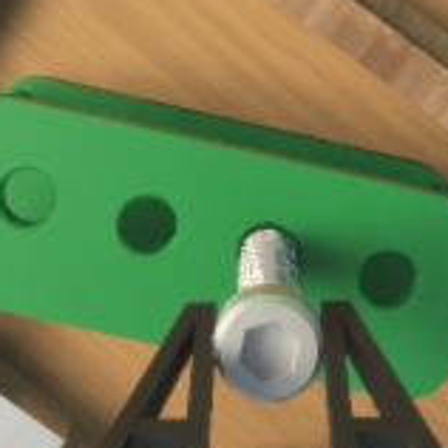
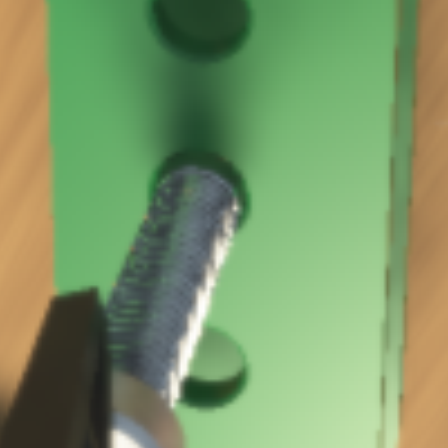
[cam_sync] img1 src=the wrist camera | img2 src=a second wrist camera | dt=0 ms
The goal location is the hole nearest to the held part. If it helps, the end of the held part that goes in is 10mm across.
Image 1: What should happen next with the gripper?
It's lined up and straight, so slide it straight in.
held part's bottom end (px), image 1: (267, 255)
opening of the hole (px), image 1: (269, 253)
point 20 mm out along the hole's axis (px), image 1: (269, 284)
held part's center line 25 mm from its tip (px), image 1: (268, 296)
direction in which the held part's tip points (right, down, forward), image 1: [0.00, -0.06, 1.00]
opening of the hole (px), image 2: (199, 197)
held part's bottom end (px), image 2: (197, 204)
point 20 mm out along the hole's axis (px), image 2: (162, 289)
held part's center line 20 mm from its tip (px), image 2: (160, 298)
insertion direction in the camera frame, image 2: [0.24, -0.35, 0.91]
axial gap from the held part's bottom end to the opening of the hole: 1.3 mm
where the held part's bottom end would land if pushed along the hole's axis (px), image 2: (199, 198)
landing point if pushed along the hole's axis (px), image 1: (267, 253)
